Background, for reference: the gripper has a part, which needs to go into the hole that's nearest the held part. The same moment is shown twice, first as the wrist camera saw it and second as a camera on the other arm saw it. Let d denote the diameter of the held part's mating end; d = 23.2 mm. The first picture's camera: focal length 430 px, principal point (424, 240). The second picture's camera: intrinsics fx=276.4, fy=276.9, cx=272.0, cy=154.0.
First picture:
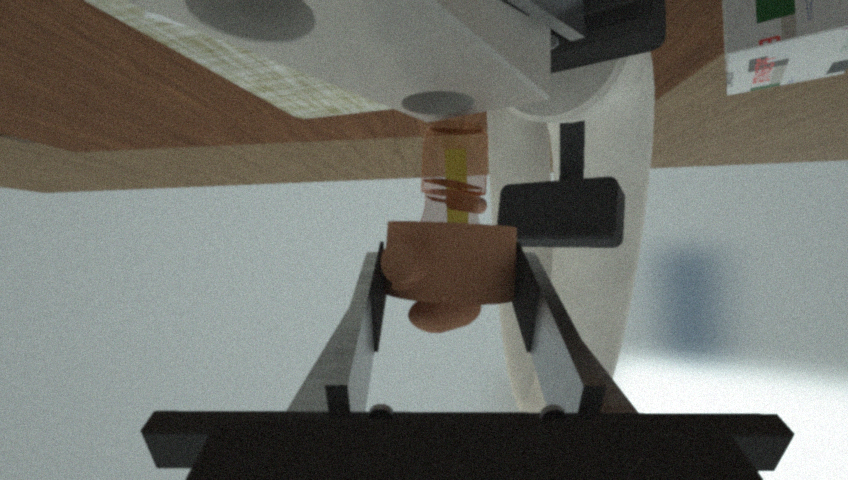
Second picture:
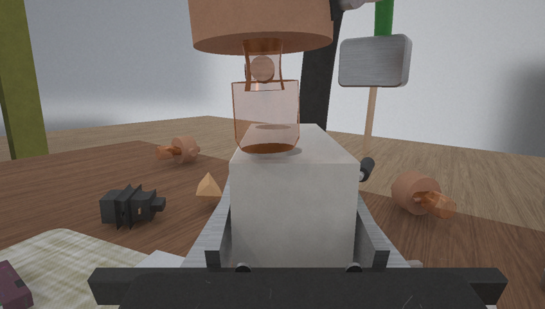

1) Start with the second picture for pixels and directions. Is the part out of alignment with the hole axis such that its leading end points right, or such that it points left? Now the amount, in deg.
right, 2°
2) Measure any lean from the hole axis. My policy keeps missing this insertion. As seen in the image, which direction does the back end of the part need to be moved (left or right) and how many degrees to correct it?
Right, 2 degrees
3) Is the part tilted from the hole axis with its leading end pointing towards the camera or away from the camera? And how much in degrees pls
towards, 1°
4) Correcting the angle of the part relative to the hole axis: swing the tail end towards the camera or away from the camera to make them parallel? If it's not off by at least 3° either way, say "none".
none
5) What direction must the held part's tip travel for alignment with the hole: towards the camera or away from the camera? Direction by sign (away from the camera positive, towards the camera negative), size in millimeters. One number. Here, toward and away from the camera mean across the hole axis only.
15
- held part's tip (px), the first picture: (456, 128)
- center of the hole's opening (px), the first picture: (438, 104)
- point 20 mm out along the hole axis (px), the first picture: (438, 165)
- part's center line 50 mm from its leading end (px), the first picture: (449, 267)
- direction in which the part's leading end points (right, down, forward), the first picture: [0.05, -1.00, 0.00]
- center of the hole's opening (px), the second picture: (273, 149)
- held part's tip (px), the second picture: (267, 147)
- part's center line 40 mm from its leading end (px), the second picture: (262, 29)
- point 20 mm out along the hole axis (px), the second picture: (273, 101)
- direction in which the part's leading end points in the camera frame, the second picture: [0.04, 0.98, 0.22]
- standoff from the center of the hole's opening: 4 mm
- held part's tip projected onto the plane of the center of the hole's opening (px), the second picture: (268, 159)
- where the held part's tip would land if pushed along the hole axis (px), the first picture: (456, 116)
